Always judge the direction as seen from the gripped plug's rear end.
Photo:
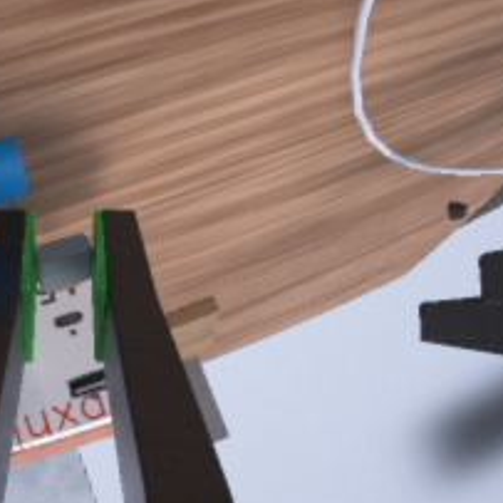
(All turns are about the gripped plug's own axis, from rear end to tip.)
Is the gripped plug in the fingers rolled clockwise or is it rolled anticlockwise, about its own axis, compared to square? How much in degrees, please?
Anticlockwise, 16 degrees
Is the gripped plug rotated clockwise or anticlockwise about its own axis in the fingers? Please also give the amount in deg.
Anticlockwise, 16 degrees
